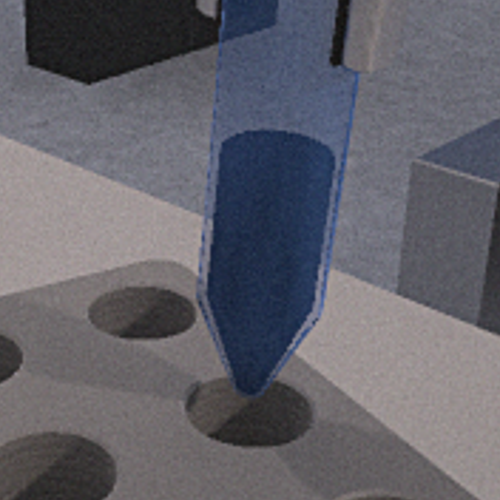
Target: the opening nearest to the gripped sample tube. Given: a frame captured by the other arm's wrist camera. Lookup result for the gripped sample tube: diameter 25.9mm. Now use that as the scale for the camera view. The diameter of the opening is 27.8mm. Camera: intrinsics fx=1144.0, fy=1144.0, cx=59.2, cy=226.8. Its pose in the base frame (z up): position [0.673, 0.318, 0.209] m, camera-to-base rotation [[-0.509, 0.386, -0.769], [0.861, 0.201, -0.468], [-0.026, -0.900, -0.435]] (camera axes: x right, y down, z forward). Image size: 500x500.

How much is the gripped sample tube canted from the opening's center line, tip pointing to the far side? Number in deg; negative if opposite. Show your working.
If it were straight, the gripped sample tube would be seen about 56° from end-on
It's seen about 53° from end-on
Its tail end leans 56 - 53 = 3° to the near side, so its tip points to the far side
So: +3
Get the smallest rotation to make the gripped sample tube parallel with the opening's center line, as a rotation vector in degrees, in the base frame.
[4, -2, 0]
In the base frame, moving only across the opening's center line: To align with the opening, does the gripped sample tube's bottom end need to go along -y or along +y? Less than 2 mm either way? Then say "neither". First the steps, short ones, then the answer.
Move right ≈ 0.3 mm, along [-0.35, 0.94, 0.00]
Move to the far side ≈ 1.0 mm, along [-0.94, -0.35, 0.00]
y: 0.3 × 0.94 + 1.0 × -0.35 = -0.1 mm
So: neither
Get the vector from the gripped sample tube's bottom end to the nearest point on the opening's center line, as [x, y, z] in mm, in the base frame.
[-1.0, -0.1, 0.0]
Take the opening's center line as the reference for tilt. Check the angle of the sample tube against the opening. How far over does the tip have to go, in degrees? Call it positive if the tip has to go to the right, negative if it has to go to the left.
+3°
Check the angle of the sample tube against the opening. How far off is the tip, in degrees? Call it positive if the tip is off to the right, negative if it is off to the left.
-3°
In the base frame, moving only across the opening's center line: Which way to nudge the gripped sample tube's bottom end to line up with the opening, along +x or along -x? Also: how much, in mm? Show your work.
Move right ≈ 0.3 mm, along [-0.35, 0.94, 0.00]
Move to the far side ≈ 1.0 mm, along [-0.94, -0.35, 0.00]
x: 0.3 × -0.35 + 1.0 × -0.94 = -1.0 mm
So: -x, 1.0 mm
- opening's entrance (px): (248, 406)
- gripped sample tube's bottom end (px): (248, 389)
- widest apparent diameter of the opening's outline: 128 px
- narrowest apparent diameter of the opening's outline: 72 px
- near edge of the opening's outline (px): (246, 444)
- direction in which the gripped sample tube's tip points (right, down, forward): [-0.02, 0.87, 0.50]
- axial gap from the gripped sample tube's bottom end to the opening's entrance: 5.2 mm
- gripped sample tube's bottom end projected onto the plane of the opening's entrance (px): (247, 409)
